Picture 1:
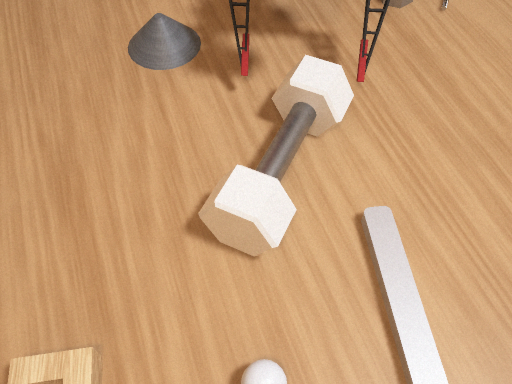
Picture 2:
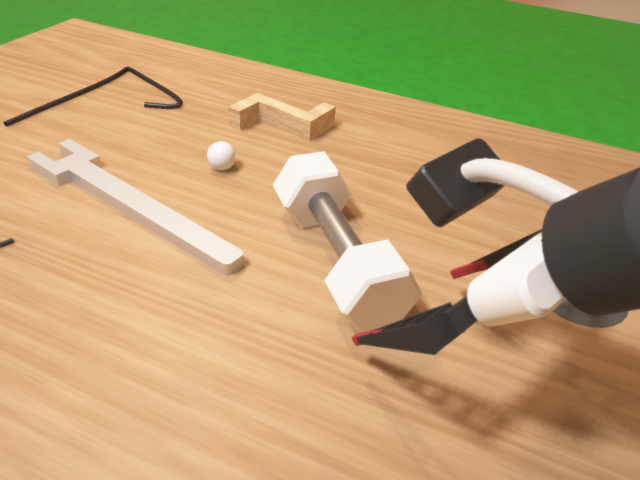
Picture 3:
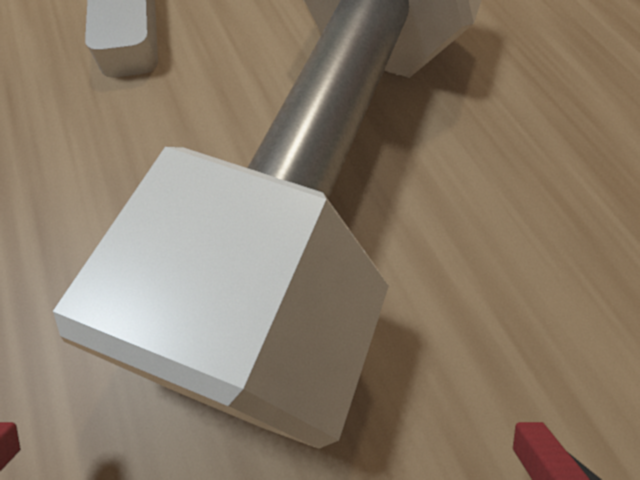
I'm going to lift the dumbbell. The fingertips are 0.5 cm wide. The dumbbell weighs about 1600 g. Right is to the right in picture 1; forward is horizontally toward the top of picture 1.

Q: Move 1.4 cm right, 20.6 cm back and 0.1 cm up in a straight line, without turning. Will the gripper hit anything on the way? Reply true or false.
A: true
